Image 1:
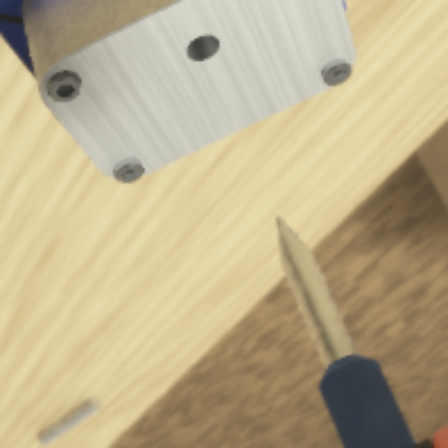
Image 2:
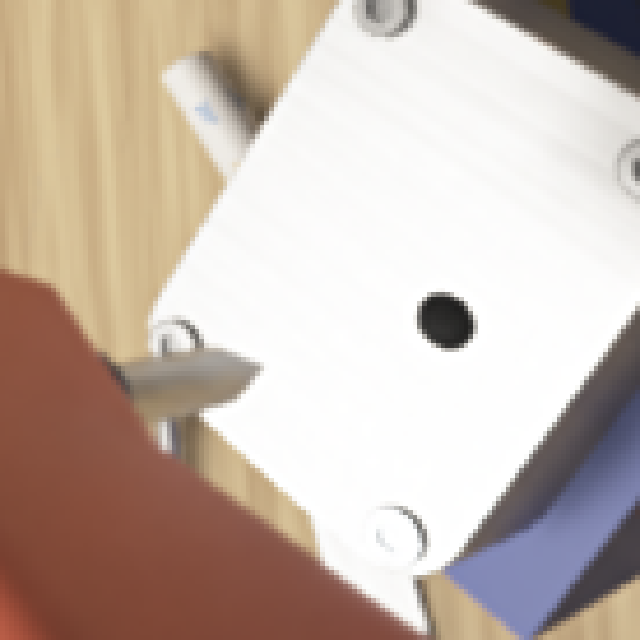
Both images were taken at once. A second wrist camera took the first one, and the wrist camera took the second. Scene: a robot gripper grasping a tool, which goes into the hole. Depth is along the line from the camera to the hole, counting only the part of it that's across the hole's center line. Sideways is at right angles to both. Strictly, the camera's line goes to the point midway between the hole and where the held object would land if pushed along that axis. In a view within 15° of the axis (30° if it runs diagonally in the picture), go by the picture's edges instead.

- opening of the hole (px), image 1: (203, 48)
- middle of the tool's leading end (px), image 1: (278, 217)
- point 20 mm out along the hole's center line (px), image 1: (236, 122)
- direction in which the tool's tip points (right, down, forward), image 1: [-0.36, -0.81, 0.47]
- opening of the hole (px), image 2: (445, 321)
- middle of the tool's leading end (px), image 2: (262, 366)
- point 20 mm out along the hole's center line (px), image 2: (362, 338)
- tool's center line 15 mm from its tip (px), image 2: (175, 384)
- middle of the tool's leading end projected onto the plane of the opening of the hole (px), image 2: (451, 326)
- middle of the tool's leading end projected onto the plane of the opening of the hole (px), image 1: (202, 45)
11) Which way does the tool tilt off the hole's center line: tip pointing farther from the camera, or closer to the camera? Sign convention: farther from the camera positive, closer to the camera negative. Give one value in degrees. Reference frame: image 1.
0
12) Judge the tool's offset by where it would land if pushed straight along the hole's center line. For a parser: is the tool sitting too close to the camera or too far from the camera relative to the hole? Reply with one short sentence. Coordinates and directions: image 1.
It is too close to the camera.
